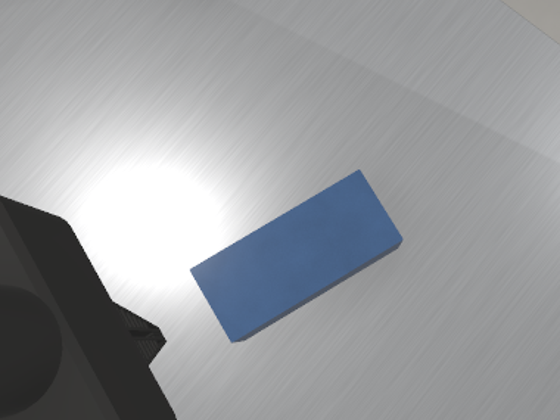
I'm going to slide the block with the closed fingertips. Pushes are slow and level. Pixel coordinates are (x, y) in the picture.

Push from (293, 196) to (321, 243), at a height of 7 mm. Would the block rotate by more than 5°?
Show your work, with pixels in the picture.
In the picture, it goes mostly down.
The center of mass is at (299, 258).
The push's line passes right of the center of mass.
Pushing down, right of the center of mass, turns it clockwise.
Answer: Yes.
